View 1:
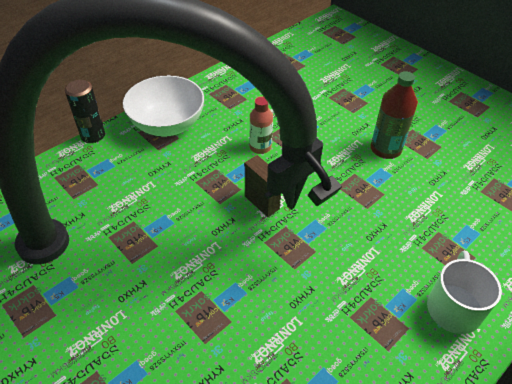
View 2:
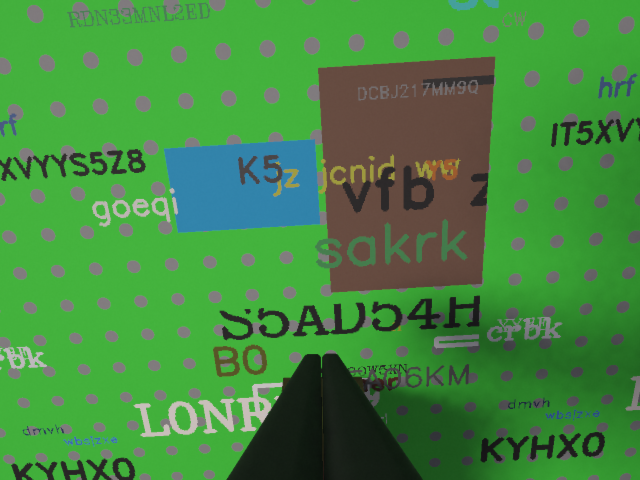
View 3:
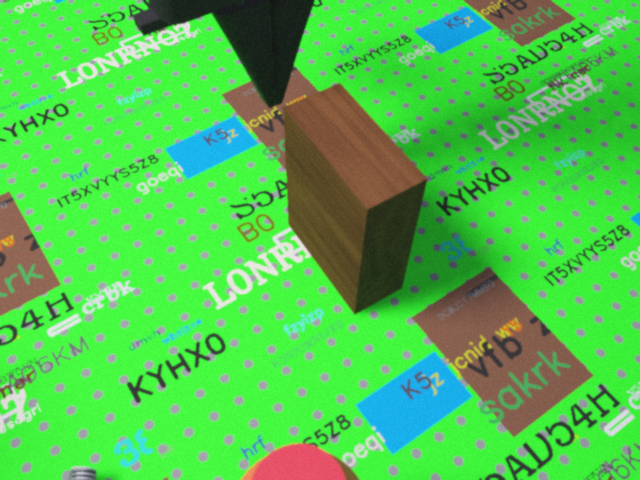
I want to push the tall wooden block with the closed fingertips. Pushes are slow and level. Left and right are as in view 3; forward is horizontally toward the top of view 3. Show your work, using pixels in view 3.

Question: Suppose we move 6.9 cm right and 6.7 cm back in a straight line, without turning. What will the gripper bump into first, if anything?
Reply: Path of the gripper's tip: [271, 100] to [404, 198]
Height above the table: 5.7 cm to 5.7 cm
After 3.6 cm, a finger hits the tall wooden block at [336, 85].
Answer: The tall wooden block
